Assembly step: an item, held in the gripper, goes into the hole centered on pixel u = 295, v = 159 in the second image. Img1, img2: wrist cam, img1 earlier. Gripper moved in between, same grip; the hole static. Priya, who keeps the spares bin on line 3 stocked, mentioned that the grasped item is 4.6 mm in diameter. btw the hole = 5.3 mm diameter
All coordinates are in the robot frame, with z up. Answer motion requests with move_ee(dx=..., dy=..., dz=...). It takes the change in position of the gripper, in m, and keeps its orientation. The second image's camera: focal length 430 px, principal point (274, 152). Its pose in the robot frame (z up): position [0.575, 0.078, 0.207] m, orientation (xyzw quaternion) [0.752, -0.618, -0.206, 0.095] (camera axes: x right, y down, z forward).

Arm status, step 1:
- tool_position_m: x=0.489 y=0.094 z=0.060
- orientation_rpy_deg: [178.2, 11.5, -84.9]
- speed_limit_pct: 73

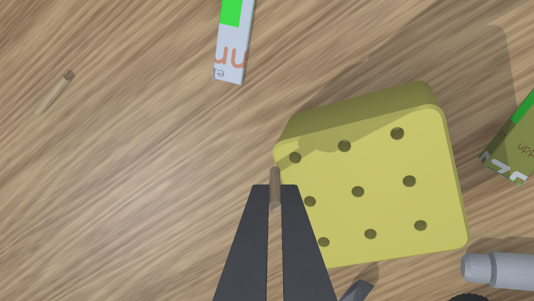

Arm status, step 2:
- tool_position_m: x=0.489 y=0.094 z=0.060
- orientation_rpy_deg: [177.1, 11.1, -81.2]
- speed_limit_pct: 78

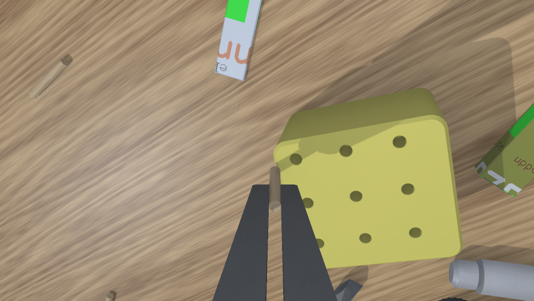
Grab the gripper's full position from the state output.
x=0.489 y=0.094 z=0.060
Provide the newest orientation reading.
[177.1, 11.1, -81.2]
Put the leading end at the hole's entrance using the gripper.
move_ee(dx=0.007, dy=-0.008, dz=-0.002)
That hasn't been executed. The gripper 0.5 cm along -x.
move_ee(dx=-0.005, dy=0.000, dz=0.000)
